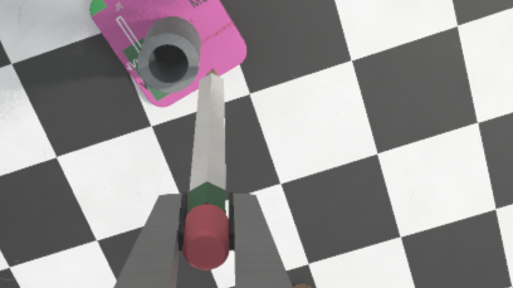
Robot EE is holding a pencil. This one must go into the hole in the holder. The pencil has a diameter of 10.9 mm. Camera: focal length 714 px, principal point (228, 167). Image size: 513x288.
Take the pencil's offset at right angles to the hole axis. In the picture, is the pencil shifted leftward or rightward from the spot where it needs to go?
It's shifted rightward.
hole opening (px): (168, 63)
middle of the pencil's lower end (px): (212, 69)
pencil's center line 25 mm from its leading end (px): (211, 88)
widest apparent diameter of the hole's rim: 40 px
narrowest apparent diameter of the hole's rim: 38 px
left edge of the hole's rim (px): (148, 61)
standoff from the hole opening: 2.3 mm
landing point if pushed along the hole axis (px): (212, 68)
